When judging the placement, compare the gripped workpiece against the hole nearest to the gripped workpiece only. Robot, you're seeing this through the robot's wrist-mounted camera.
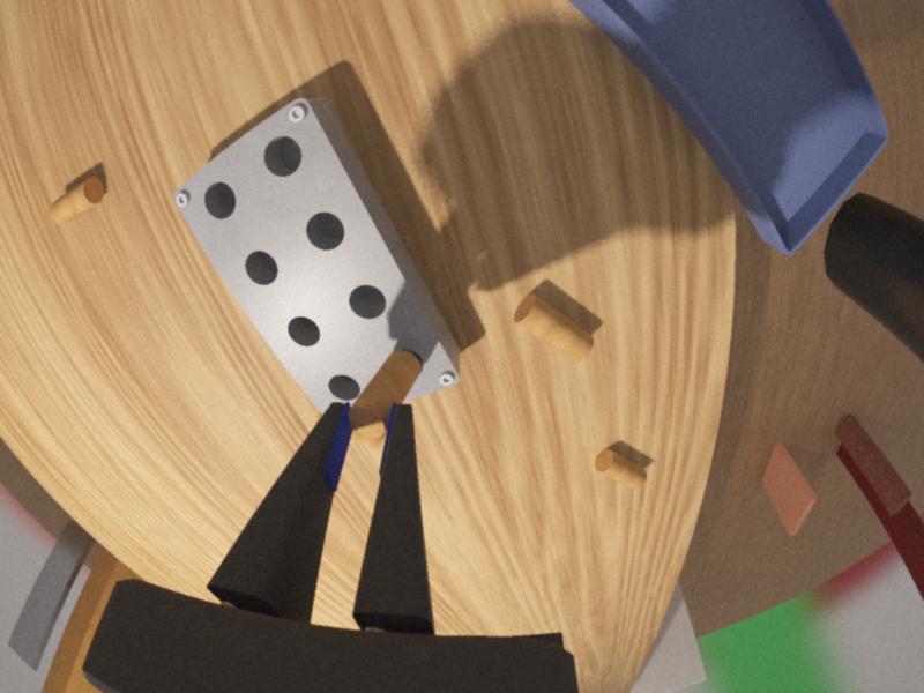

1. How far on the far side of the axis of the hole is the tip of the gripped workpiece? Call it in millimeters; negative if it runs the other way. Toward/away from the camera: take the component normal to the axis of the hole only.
-3.1

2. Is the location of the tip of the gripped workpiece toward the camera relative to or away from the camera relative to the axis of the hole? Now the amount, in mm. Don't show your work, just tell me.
toward, 3.1 mm

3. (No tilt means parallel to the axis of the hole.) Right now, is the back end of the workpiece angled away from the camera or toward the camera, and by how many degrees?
Away from the camera, 4 degrees

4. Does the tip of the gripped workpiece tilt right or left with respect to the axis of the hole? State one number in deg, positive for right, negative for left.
16

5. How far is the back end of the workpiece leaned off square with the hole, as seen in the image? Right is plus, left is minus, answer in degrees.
-16°

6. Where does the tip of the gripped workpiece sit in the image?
(404, 365)

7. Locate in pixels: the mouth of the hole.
(406, 364)

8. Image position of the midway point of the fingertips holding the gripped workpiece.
(373, 413)

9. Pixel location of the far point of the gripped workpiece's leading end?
(402, 378)

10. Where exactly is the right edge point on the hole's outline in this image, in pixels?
(423, 367)

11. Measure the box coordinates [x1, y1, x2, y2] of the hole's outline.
[388, 349, 423, 378]

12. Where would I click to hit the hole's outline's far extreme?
(403, 378)

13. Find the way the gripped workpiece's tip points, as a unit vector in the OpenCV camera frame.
[0.28, -0.52, 0.81]

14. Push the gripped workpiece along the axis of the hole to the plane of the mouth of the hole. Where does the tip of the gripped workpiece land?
(405, 358)

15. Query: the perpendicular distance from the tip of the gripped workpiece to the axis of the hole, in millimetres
3.2 mm
